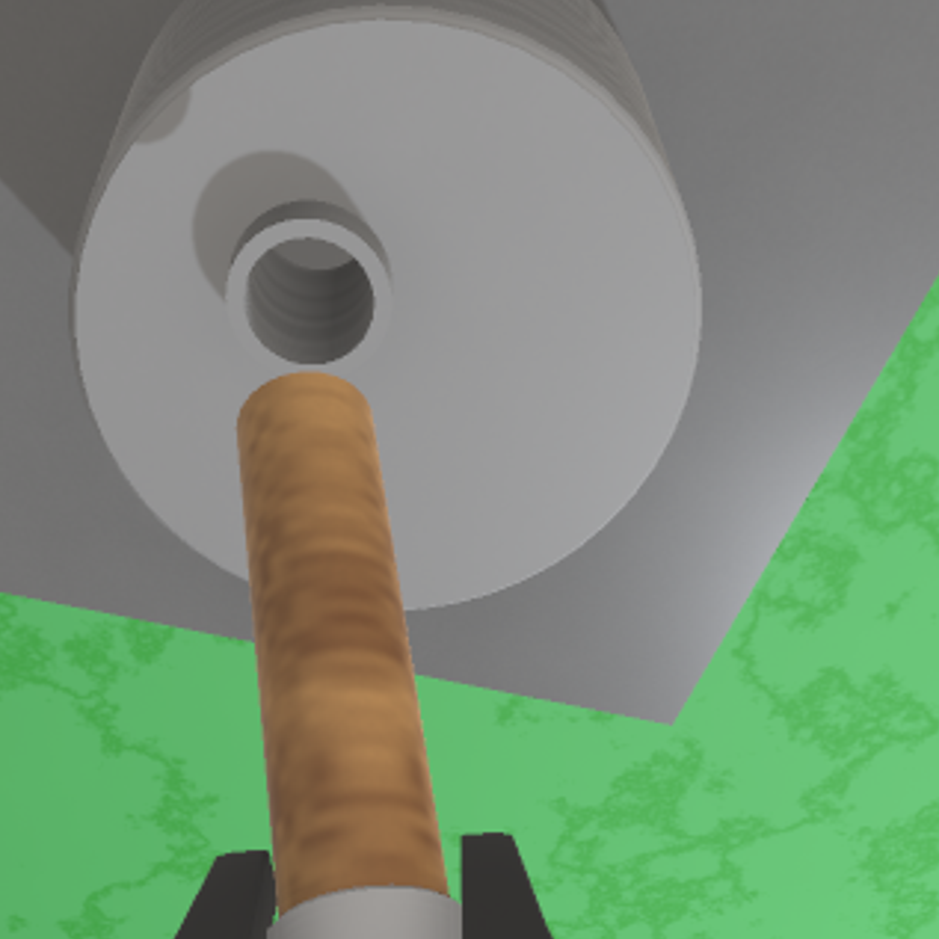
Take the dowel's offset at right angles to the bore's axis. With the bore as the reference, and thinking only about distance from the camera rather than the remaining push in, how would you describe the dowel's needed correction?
Closer to the camera
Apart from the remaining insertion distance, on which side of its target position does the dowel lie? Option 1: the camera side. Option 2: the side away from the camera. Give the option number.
2
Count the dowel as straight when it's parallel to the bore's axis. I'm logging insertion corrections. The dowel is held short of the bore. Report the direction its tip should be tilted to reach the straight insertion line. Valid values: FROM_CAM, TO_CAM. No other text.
FROM_CAM
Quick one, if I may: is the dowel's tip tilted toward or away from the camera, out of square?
Toward
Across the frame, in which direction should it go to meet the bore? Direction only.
left
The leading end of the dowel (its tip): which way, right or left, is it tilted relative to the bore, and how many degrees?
Left, 8.6°
